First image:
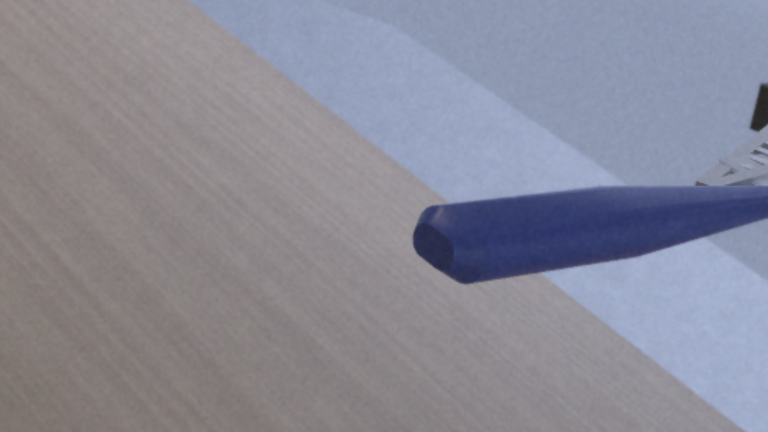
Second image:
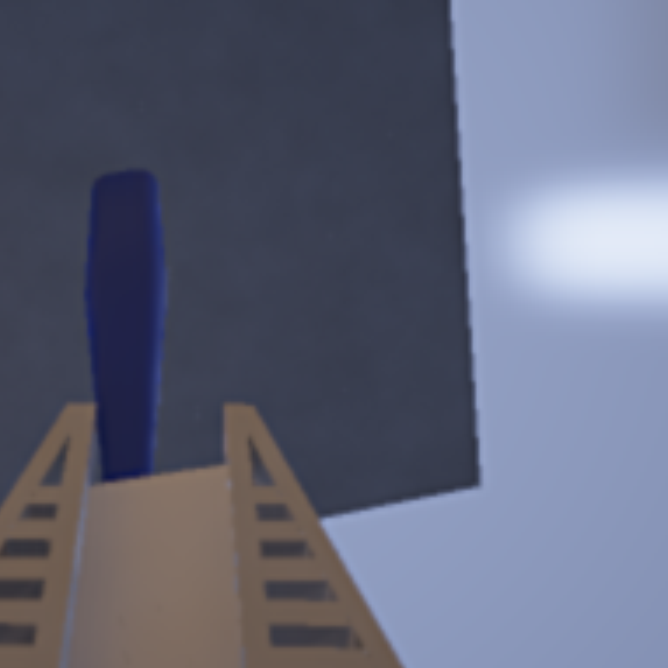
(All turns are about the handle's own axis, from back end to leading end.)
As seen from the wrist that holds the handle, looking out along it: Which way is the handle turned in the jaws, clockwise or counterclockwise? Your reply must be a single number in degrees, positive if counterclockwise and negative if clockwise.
9

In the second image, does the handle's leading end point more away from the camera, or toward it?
away

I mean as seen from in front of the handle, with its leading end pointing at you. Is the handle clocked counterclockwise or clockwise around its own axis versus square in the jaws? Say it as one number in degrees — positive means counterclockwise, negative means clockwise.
-9
